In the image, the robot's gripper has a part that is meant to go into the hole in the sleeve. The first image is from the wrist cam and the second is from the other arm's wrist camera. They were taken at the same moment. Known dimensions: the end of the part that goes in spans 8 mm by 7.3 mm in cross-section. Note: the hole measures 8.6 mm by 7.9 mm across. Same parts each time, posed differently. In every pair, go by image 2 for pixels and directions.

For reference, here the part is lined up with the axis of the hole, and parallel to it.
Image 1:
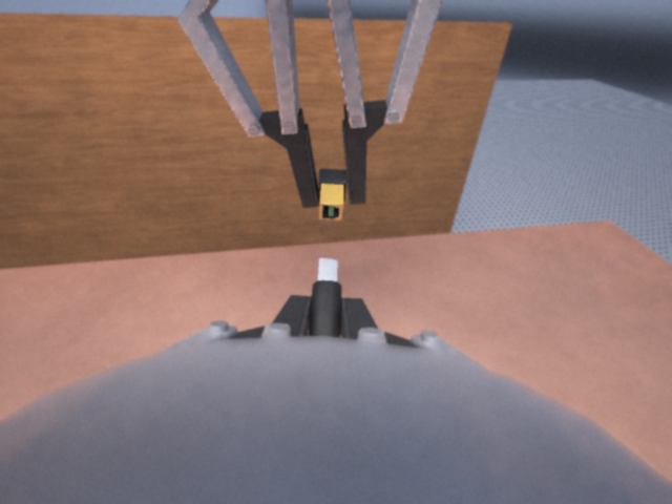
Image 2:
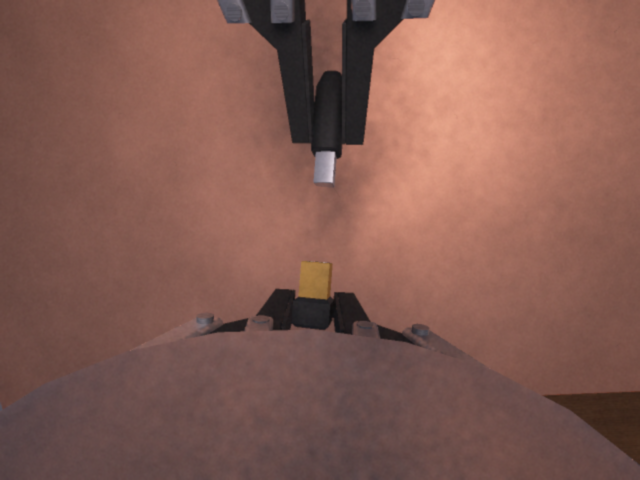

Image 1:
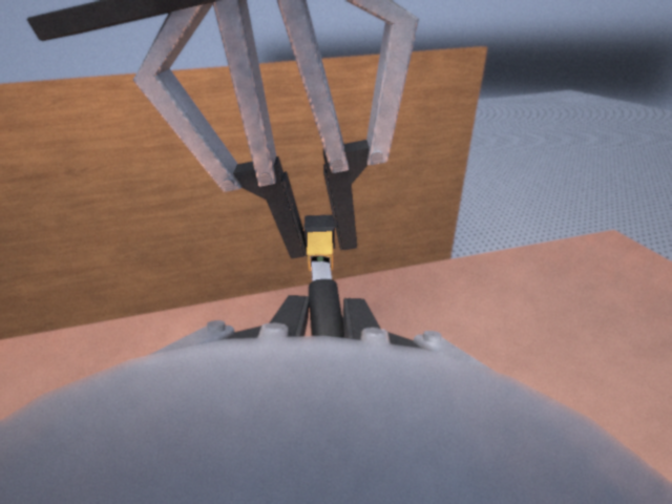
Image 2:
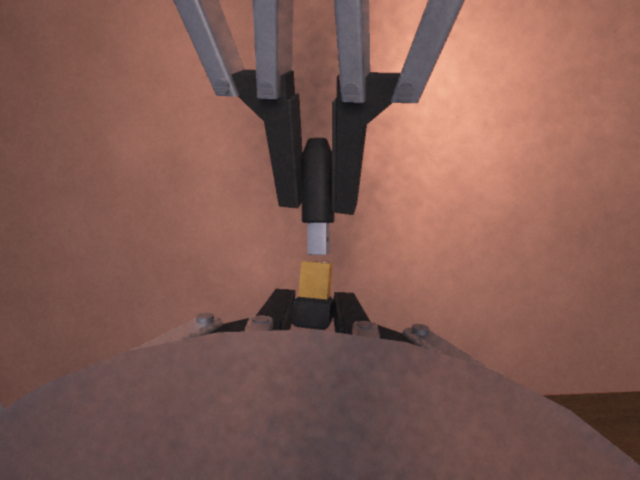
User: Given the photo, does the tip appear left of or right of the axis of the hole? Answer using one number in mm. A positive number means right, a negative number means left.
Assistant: 0.1
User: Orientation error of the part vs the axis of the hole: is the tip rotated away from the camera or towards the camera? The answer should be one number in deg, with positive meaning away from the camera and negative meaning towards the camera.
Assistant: 4
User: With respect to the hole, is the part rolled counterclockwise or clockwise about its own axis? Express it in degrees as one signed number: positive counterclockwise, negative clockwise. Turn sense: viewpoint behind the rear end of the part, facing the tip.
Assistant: -4
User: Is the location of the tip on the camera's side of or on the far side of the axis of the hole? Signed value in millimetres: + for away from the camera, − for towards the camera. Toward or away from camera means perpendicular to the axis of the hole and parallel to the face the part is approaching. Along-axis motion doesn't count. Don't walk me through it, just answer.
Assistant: 0.0
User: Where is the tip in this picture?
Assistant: (318, 254)
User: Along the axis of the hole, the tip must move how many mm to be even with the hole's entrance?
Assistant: 2.9 mm

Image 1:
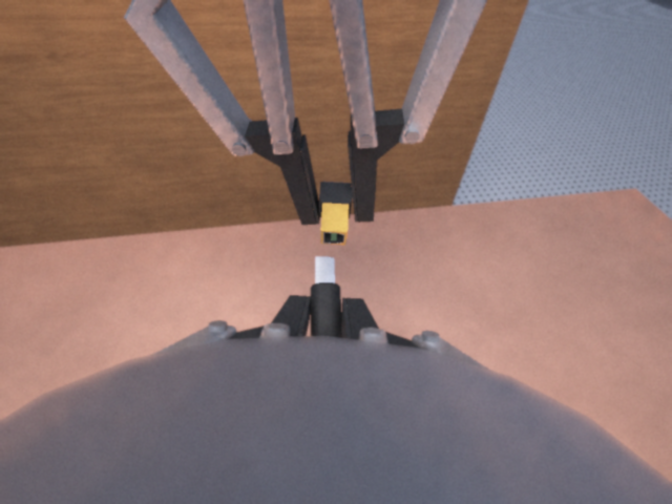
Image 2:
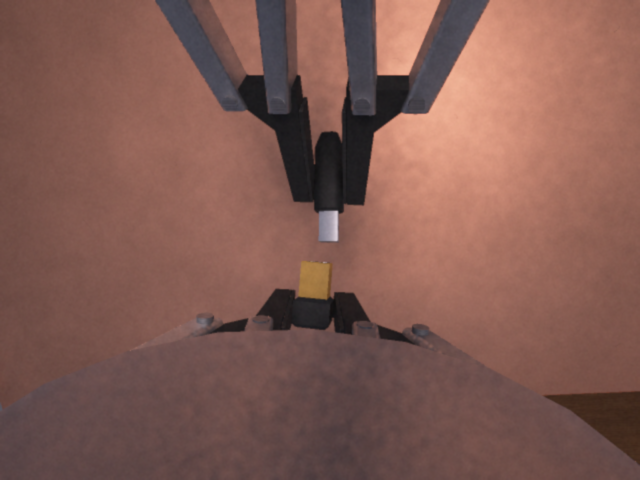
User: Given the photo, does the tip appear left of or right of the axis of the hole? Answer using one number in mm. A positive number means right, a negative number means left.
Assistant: 3.7
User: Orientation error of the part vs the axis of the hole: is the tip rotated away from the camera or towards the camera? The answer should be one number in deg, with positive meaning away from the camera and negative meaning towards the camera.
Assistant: -1
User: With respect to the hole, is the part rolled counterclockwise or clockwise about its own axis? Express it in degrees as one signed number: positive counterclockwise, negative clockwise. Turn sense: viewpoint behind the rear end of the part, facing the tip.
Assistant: 0
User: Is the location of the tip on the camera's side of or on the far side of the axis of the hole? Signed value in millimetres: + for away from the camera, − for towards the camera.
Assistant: 4.0
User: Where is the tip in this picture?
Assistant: (328, 242)
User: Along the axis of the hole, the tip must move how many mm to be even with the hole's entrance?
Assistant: 8.0 mm

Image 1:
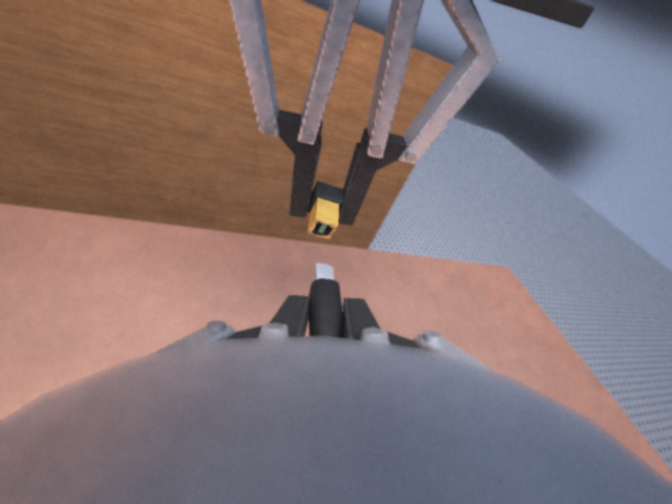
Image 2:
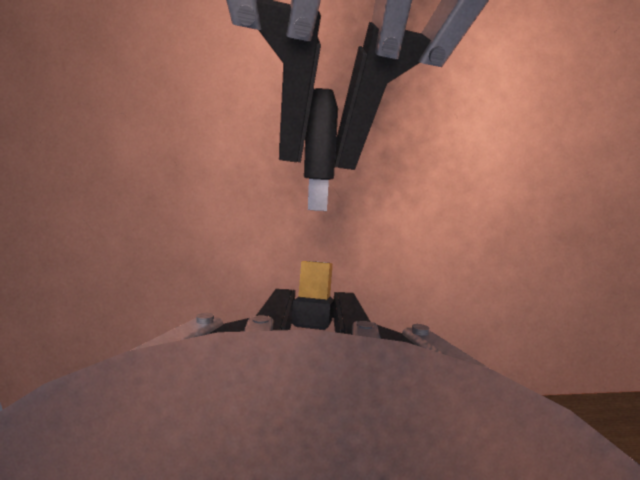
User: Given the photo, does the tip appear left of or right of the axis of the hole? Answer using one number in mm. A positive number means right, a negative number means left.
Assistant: -1.8
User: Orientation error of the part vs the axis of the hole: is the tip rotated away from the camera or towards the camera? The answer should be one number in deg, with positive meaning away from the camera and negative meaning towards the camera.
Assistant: 17
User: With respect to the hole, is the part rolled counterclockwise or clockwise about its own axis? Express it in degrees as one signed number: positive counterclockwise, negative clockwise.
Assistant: 10
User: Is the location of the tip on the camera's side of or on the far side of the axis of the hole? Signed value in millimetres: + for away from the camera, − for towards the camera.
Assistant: 2.5
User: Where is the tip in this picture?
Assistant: (317, 209)
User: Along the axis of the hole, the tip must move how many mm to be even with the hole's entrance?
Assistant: 20.4 mm
